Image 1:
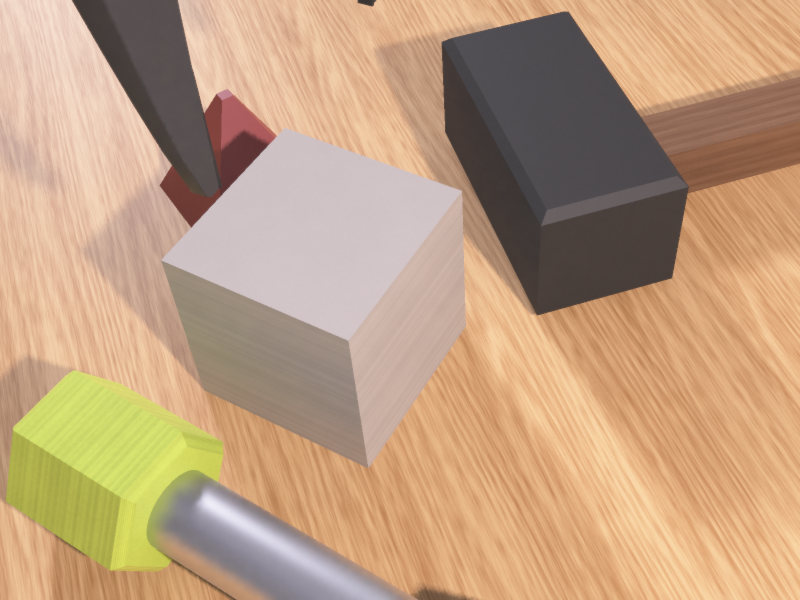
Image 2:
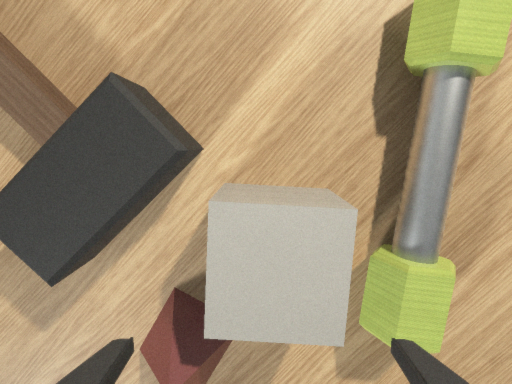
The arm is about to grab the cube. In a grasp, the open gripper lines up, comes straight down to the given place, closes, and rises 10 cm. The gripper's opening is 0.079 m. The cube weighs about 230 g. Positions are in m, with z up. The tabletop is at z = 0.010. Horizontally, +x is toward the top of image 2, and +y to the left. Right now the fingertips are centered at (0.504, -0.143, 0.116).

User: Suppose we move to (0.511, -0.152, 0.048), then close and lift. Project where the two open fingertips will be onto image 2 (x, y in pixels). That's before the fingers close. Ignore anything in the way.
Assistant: (201, 250) and (356, 250)

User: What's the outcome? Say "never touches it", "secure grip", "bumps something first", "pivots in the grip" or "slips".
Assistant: secure grip
